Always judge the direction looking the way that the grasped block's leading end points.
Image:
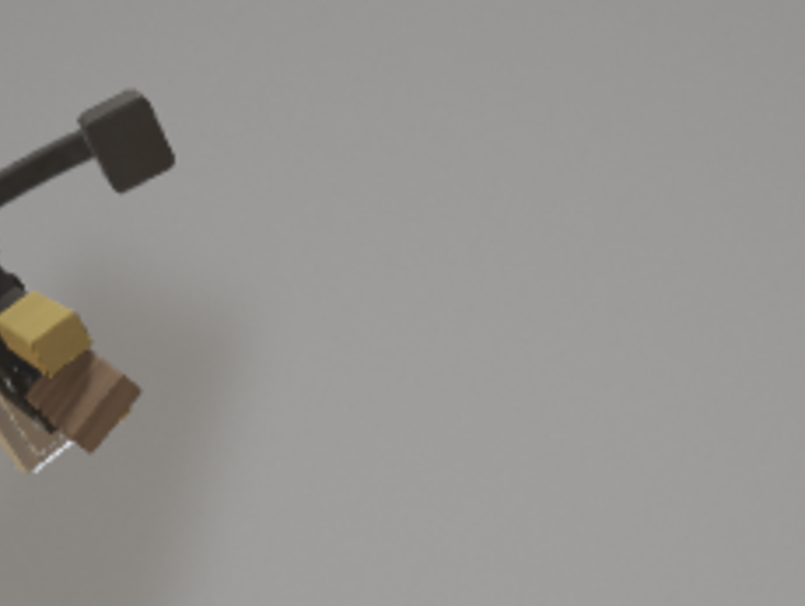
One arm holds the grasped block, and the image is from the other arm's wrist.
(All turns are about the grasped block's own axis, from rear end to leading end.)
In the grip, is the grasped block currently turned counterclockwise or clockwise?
clockwise
